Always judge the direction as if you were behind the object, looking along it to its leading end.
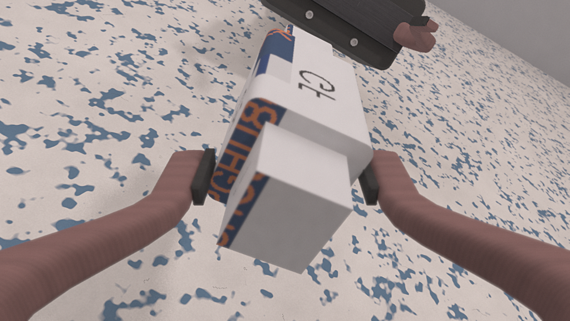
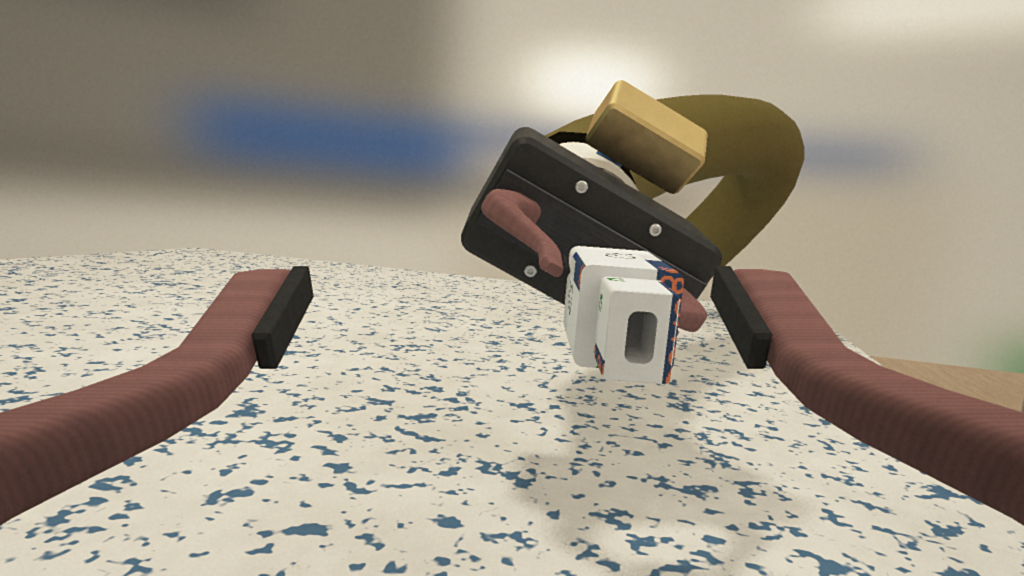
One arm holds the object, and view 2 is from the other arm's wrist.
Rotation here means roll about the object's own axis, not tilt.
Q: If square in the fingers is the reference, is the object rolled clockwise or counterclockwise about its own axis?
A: clockwise
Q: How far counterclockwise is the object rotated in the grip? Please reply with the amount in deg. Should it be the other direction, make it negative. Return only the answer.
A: -25.3
